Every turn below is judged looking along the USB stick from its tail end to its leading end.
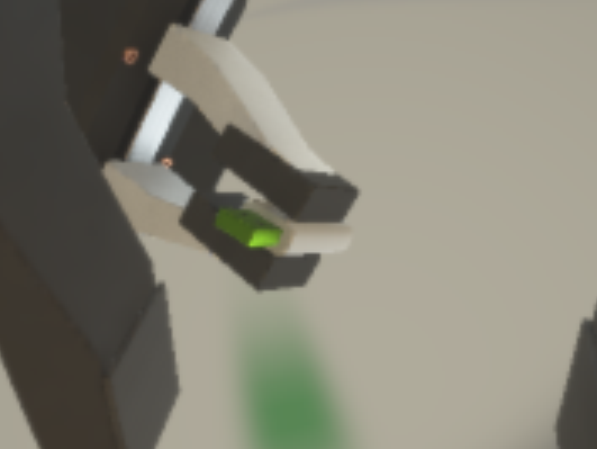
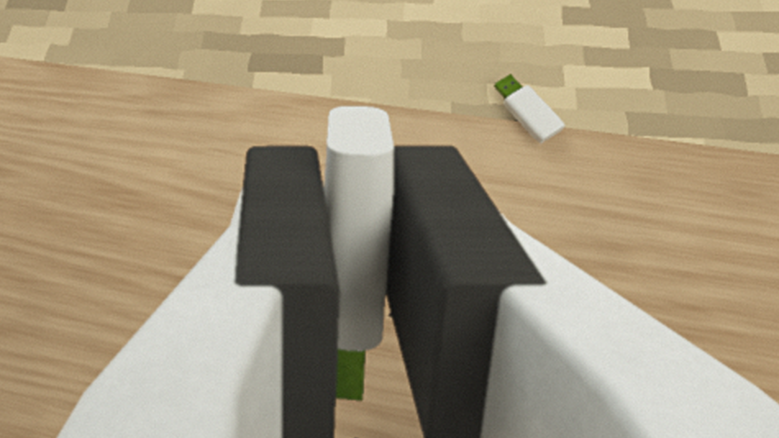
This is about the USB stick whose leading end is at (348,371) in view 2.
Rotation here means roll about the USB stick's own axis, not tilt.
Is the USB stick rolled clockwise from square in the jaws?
yes

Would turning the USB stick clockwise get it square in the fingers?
no
